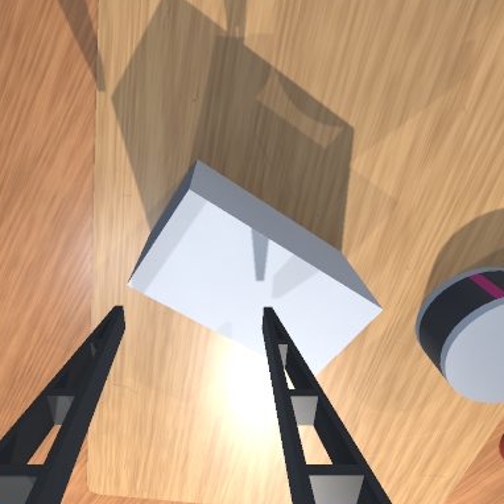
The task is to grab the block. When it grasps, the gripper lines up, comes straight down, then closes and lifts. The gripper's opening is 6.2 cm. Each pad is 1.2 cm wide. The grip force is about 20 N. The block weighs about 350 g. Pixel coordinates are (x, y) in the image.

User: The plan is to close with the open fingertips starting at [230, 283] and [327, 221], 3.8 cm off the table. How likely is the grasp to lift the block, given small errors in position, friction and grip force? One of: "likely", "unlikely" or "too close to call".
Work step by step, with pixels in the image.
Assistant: Way in: a finger hits the block at [218, 304].
Answer: unlikely
